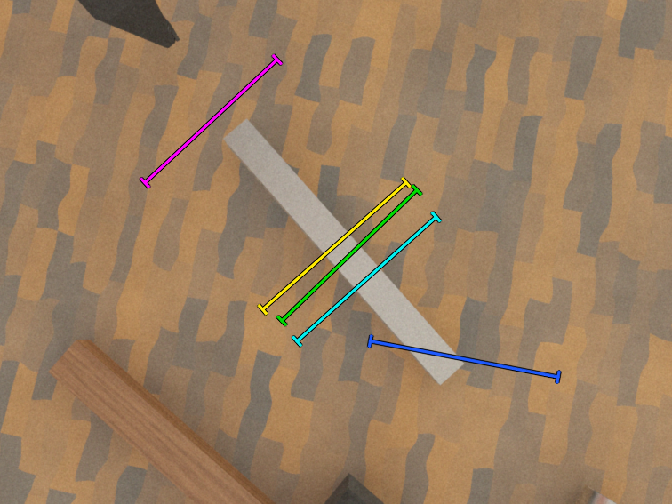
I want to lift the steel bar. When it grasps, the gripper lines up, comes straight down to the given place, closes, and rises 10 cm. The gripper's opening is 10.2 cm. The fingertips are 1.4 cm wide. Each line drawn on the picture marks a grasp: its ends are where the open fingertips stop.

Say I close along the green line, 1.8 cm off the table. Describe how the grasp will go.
It's held firmly, and lifts cleanly.
